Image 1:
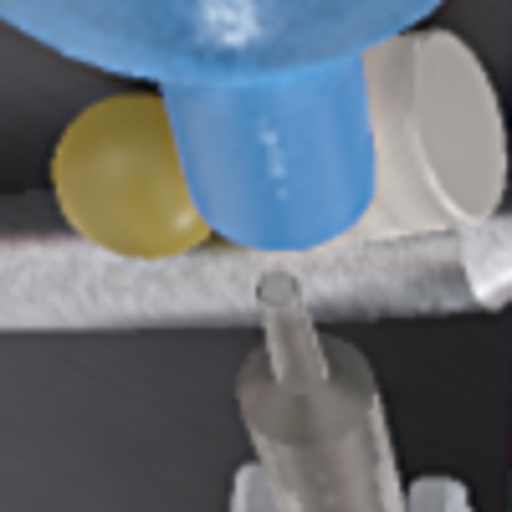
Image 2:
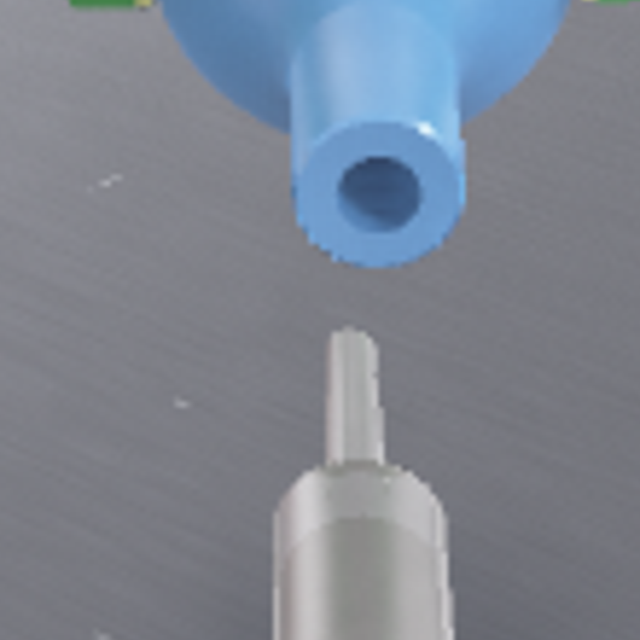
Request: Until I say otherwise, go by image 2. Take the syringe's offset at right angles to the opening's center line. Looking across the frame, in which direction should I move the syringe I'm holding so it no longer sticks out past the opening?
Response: To the right.

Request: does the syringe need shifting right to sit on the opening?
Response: yes

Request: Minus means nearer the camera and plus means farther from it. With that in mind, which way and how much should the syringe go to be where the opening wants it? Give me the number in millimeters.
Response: -0.7 mm

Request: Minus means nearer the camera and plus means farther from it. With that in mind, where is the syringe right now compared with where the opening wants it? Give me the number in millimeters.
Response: +0.7 mm

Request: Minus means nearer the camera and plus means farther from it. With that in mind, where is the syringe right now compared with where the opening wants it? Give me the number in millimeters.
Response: +0.7 mm

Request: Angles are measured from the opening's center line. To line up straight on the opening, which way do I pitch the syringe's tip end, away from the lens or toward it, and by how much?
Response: Away from the lens, 2.4°

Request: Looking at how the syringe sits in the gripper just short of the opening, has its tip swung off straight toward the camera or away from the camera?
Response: Its tip has swung 2.4° toward the camera.
